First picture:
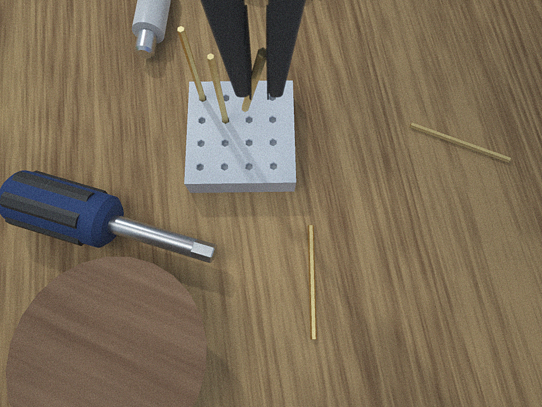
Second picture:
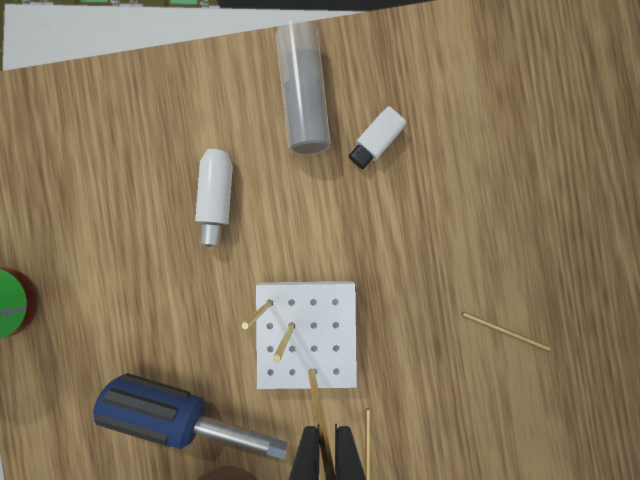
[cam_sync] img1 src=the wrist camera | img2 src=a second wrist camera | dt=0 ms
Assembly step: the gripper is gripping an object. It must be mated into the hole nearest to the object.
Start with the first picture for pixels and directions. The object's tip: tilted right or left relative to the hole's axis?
Left
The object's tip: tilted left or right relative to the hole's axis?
Left
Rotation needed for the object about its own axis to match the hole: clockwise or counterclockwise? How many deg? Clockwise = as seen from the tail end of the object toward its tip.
Unclear from this view: probably between 20° clockwise and 20° counterclockwise. A closer look or another angle would help.
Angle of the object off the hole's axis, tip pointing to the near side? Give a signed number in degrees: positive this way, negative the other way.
-14
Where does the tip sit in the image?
(244, 108)
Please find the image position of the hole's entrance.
(249, 142)
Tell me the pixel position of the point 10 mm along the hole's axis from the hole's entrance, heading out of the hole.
(248, 133)
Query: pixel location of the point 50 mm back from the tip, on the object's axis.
(260, 59)
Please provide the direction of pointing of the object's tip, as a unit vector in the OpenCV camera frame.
[-0.16, 0.05, 0.99]
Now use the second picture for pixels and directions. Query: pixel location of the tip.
(311, 371)
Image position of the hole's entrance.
(314, 348)
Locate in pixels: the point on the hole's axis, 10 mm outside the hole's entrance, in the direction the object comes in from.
(313, 355)
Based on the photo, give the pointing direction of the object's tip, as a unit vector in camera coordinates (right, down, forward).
[-0.16, -0.21, 0.96]
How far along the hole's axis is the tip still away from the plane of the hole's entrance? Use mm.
32.8 mm
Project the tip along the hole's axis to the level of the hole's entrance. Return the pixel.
(314, 347)
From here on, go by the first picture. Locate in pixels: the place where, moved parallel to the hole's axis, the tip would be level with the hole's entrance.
(249, 141)
